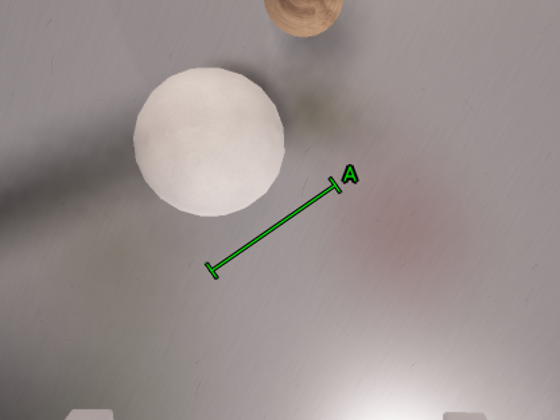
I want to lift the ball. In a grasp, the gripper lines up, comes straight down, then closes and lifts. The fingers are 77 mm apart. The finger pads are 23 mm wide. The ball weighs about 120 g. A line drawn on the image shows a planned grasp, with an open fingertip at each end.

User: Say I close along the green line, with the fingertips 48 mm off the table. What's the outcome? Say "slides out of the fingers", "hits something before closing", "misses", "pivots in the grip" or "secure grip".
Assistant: misses
